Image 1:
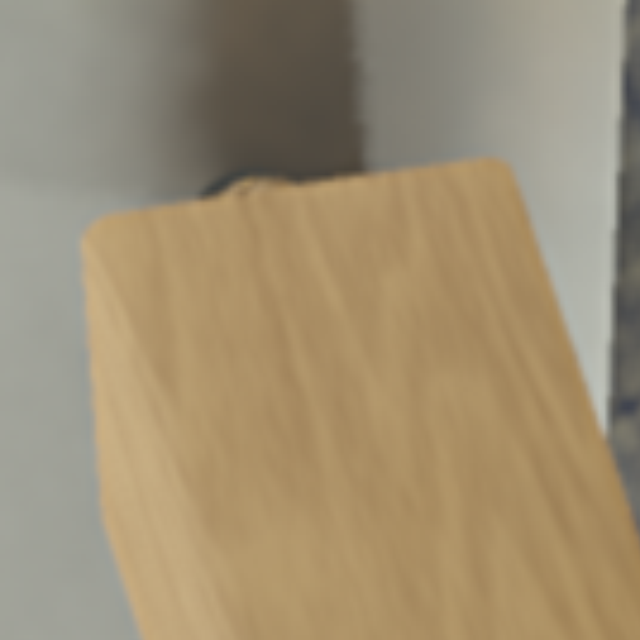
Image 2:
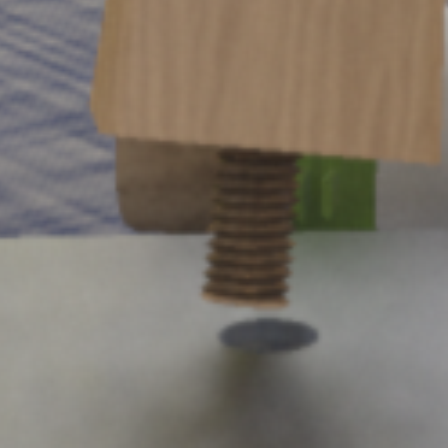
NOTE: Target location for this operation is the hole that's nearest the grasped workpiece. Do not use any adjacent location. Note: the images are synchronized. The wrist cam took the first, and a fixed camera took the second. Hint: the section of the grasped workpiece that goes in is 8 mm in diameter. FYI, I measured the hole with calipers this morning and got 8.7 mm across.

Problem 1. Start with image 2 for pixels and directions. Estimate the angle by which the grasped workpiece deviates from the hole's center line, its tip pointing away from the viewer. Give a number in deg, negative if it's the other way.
-13.2
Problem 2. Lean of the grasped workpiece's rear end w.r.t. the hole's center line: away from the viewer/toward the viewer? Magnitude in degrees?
13.2° away
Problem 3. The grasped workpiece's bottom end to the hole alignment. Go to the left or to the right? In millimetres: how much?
2 mm right
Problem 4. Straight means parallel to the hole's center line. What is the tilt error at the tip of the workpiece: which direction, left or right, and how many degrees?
Left, 5.5°
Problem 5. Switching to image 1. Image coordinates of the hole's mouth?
(252, 219)
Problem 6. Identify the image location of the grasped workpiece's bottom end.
(258, 218)
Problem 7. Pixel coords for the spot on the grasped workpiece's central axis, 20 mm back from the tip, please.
(321, 406)
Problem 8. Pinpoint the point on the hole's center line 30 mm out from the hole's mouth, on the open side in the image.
(243, 480)
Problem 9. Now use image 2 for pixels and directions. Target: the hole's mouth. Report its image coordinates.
(268, 335)
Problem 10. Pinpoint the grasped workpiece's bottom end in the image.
(244, 302)
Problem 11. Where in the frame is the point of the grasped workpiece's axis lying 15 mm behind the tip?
(261, 129)
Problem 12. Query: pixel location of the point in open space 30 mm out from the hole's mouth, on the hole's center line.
(268, 3)
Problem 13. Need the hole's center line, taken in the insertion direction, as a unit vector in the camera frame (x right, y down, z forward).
[0.01, 0.94, 0.34]
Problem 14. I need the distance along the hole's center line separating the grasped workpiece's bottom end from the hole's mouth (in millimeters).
3
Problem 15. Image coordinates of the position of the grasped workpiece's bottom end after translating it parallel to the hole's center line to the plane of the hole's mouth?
(244, 334)
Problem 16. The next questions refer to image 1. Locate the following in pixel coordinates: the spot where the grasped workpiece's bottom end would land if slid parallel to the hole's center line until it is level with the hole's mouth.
(258, 196)
